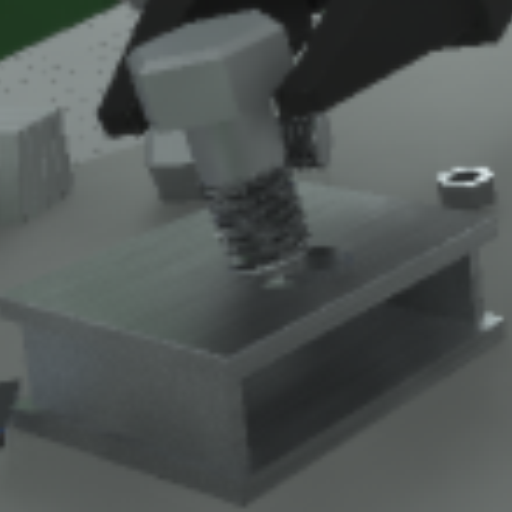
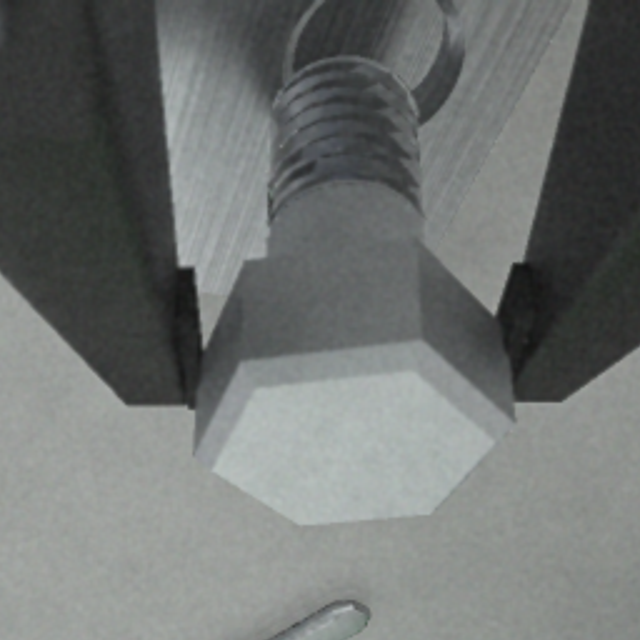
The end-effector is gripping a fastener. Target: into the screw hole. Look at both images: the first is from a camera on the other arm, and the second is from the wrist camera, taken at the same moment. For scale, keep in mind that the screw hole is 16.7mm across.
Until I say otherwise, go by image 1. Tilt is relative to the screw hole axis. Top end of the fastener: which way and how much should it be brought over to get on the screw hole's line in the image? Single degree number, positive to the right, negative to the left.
10°
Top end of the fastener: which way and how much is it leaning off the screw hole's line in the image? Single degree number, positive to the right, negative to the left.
-10°
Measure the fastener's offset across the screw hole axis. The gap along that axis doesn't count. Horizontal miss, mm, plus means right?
-4.9 mm
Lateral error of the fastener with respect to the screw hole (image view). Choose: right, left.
Left
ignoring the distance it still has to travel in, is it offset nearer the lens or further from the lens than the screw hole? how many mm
nearer the lens, 1.4 mm
